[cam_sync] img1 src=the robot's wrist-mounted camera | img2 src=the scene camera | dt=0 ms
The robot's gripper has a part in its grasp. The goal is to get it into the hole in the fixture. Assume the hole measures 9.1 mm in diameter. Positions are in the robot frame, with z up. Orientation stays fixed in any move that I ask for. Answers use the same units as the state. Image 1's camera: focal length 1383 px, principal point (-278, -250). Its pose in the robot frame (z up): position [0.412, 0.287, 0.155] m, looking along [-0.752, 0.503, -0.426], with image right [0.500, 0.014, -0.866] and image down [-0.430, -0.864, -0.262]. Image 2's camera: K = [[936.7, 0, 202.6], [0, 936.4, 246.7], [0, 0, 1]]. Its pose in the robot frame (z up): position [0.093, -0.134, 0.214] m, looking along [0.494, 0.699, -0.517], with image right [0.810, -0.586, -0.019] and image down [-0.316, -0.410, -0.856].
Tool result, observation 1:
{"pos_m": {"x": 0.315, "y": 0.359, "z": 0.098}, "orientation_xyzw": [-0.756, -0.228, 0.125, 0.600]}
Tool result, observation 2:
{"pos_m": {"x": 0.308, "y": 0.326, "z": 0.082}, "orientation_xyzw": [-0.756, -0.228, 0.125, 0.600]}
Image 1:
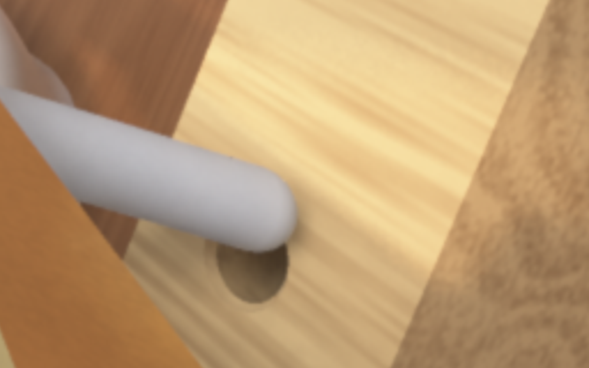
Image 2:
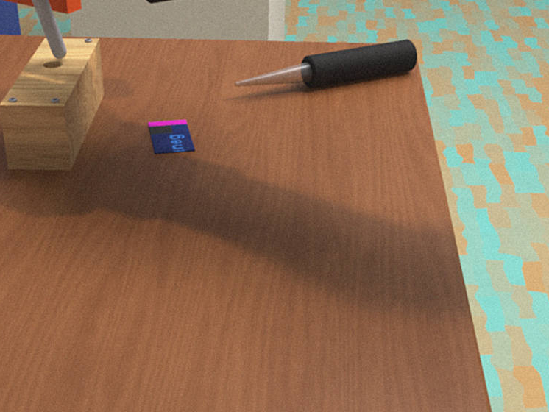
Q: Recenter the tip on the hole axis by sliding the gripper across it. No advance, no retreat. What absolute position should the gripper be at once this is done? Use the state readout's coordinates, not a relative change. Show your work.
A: Now at {"x": 0.308, "y": 0.326, "z": 0.082}
Move by {"x": -0.007, "y": -0.002, "z": 0.000}
x: 0.308 - 0.007 = 0.301
y: 0.326 - 0.002 = 0.324
z: 0.082 + 0.000 = 0.082
Final answer: {"x": 0.301, "y": 0.324, "z": 0.082}

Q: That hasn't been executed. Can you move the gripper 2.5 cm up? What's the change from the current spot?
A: {"x": 0.000, "y": 0.000, "z": 0.025}

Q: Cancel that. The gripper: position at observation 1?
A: {"x": 0.315, "y": 0.359, "z": 0.098}
